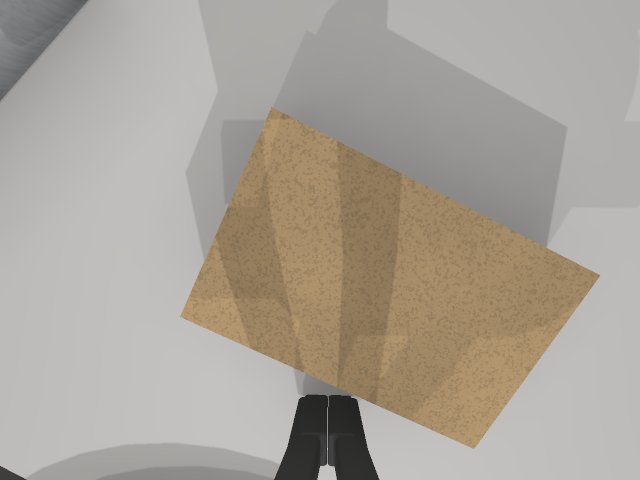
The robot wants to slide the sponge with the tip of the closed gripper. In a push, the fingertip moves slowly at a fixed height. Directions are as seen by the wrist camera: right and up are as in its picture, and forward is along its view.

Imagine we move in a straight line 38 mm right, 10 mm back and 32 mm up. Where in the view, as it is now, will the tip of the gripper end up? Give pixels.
[427, 337]

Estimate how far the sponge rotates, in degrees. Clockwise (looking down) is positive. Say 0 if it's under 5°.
-24

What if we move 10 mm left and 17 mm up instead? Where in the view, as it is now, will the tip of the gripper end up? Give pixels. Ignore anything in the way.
[303, 368]
